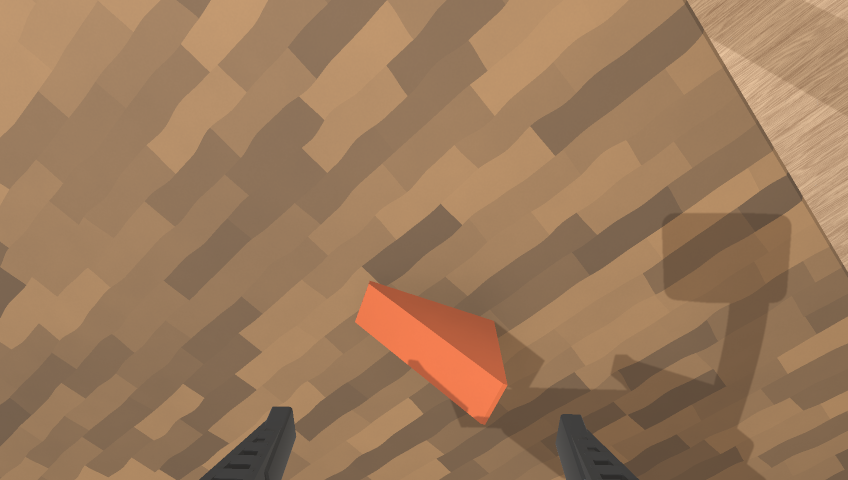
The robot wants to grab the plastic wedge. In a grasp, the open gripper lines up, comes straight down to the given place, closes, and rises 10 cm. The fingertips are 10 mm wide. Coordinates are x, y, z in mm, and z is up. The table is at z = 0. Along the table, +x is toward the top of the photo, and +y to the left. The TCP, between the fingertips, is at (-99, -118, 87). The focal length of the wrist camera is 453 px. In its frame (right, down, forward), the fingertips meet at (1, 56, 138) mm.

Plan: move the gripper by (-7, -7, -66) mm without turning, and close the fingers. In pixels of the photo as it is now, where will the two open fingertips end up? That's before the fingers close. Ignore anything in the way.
(354, 319) and (534, 323)

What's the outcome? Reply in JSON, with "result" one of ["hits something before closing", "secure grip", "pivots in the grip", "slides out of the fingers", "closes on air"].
{"result": "slides out of the fingers"}

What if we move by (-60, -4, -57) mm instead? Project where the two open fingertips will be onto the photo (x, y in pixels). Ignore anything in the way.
(351, 424) and (520, 428)

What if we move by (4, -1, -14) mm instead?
(308, 379) and (552, 385)
